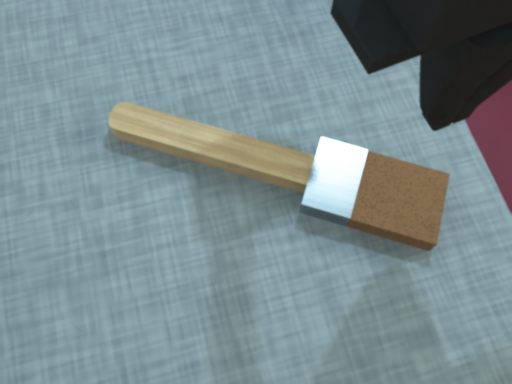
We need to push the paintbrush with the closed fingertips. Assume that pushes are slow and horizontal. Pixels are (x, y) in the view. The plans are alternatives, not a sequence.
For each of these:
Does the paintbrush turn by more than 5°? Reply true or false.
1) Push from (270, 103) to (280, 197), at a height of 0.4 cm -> true
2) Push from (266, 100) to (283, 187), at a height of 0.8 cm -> true
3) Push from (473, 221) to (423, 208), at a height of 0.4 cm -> false
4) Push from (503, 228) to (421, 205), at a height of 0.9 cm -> false
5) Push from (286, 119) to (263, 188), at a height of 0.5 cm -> true
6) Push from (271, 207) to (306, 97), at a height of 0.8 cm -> true
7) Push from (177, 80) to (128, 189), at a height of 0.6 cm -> true
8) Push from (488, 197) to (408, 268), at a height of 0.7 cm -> true
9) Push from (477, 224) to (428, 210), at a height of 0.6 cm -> false
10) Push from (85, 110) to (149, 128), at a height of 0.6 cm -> false
